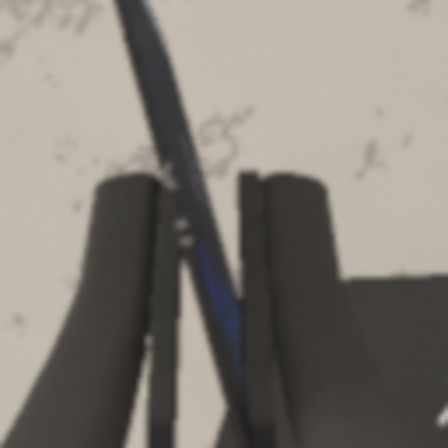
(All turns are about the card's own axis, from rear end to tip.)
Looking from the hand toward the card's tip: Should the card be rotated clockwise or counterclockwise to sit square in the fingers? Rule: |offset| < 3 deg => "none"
clockwise
